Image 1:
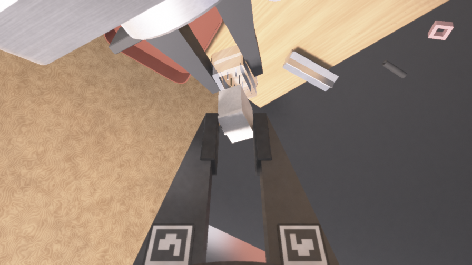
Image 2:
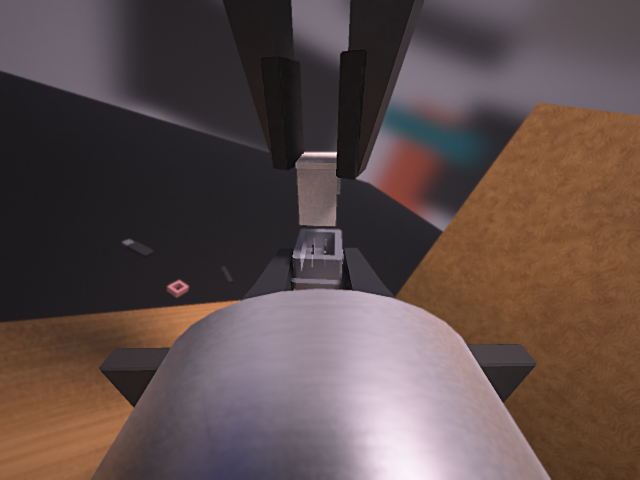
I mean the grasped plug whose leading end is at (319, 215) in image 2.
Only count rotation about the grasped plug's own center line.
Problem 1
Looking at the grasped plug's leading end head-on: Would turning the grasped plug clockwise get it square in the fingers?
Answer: No
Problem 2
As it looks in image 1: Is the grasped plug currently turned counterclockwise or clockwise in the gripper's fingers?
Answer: Counterclockwise
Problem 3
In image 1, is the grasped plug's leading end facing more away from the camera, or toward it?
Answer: Away
